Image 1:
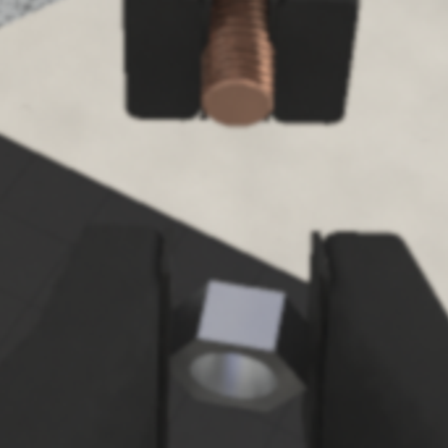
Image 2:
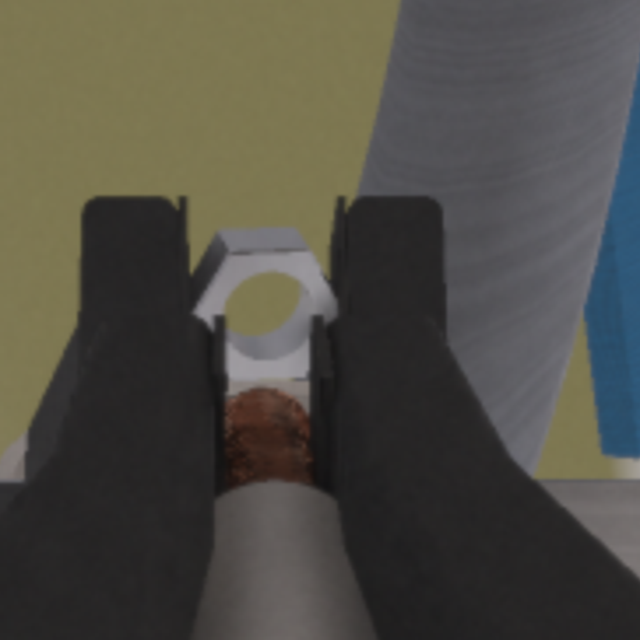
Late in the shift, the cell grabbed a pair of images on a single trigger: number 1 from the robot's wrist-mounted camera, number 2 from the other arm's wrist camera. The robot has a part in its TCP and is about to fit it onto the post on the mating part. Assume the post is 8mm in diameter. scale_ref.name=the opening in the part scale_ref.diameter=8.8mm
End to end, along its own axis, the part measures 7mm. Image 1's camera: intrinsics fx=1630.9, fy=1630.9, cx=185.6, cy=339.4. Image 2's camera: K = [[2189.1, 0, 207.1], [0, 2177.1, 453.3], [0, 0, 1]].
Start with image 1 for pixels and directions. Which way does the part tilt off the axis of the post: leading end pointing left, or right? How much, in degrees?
right, 9°

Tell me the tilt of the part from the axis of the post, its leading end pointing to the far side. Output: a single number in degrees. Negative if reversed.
-3

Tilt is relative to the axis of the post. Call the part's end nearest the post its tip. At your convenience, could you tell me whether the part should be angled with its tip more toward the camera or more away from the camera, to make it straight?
Away

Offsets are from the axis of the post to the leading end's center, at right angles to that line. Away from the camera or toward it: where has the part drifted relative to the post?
Away from it

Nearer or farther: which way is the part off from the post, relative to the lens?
Farther
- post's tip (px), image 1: (237, 105)
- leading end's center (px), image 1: (245, 318)
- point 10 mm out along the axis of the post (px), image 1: (236, 176)
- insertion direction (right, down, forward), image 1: [0.03, -0.83, 0.55]
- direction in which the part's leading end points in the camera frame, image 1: [0.19, -0.85, 0.49]
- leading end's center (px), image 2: (268, 316)
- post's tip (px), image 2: (264, 431)
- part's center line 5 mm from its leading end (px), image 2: (258, 298)
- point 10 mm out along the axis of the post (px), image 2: (261, 392)
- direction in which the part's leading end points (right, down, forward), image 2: [0.16, 0.39, -0.91]
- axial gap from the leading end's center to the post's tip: 27.1 mm
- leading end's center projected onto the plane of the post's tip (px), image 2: (277, 411)
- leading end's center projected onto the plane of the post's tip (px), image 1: (246, 116)

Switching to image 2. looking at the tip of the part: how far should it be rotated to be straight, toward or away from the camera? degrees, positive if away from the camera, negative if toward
-4°

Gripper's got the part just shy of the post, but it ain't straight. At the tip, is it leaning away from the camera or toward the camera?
Away
